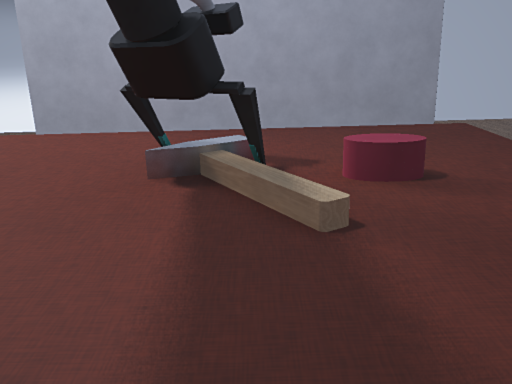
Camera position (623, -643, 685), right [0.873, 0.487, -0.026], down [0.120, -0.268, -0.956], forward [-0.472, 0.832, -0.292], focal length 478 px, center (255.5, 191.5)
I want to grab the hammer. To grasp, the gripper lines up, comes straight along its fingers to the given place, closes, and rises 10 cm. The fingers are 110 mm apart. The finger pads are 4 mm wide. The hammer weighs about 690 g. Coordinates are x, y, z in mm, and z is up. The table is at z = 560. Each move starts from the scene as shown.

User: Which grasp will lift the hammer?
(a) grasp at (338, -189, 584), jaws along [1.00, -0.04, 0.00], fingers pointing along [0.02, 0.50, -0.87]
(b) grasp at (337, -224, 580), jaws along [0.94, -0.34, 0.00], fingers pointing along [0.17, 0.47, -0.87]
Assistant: (b)
